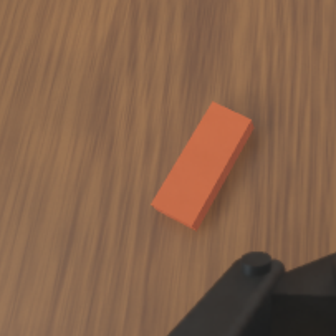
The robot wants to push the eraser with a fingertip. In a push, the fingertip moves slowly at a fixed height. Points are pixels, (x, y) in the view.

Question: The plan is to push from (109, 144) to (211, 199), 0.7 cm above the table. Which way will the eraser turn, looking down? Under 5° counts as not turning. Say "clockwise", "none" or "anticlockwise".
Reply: anticlockwise
